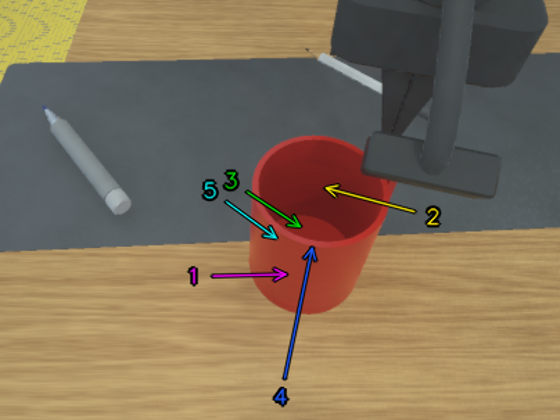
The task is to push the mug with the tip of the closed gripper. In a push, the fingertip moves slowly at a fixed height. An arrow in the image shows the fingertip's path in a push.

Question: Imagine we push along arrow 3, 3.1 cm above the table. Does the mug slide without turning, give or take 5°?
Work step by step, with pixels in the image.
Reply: The push goes from (247, 191) to (299, 226).
In the image, it goes mostly right.
The center of mass is at (317, 229). Projected to the push's height, it's at (315, 235).
The push's line passes through the center of mass.
Pushing right, through the center of mass, slides it with almost no turn.
Answer: Yes
